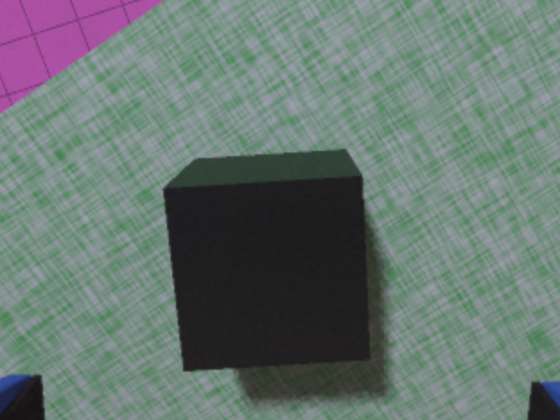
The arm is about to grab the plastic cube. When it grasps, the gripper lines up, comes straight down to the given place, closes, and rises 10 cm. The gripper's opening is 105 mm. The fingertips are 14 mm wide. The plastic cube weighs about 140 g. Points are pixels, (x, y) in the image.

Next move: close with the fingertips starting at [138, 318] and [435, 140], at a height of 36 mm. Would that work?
Yes
